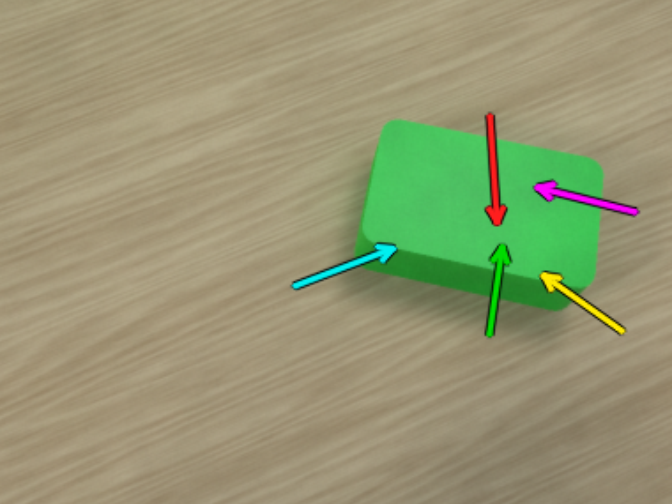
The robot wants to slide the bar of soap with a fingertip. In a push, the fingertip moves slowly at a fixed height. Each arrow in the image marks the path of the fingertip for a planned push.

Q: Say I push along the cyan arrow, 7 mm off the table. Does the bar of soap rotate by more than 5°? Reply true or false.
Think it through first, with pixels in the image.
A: The push goes from [295, 285] to [393, 248].
In the image, it goes mostly right.
The center of mass is at [475, 214]. Projected to the push's height, it's at [472, 220].
The push's line passes through the center of mass.
Pushing right, through the center of mass, slides it with almost no turn.
Answer: false
